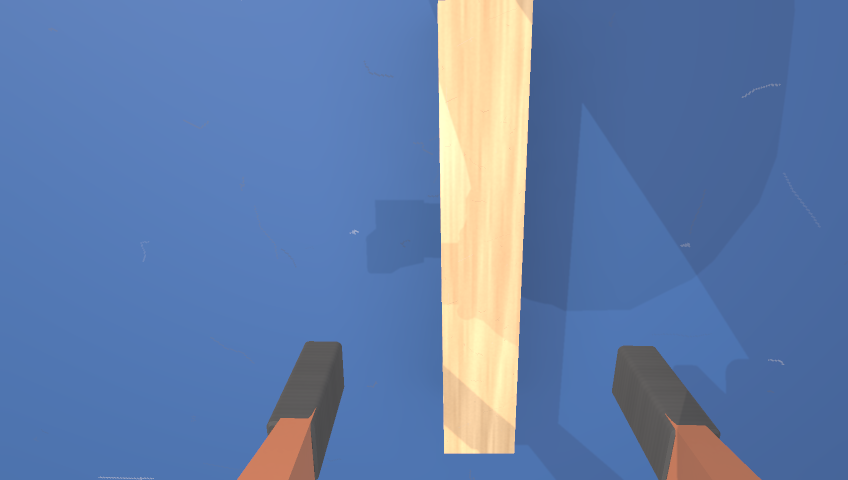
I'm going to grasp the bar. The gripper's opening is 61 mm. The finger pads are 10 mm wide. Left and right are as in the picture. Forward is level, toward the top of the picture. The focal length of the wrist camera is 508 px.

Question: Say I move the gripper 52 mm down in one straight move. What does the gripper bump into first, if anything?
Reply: Nothing

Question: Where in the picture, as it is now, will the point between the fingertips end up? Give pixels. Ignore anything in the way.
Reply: (465, 276)

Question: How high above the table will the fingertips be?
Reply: 6 mm

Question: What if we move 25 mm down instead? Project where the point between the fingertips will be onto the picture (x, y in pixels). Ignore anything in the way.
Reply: (470, 314)

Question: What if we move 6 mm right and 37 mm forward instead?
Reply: (512, 207)

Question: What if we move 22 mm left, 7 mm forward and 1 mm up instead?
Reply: (379, 341)

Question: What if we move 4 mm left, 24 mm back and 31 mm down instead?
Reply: (455, 378)

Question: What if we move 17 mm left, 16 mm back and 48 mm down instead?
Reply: (413, 325)

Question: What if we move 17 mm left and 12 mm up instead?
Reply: (397, 398)

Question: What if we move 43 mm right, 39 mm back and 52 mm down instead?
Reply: (586, 380)
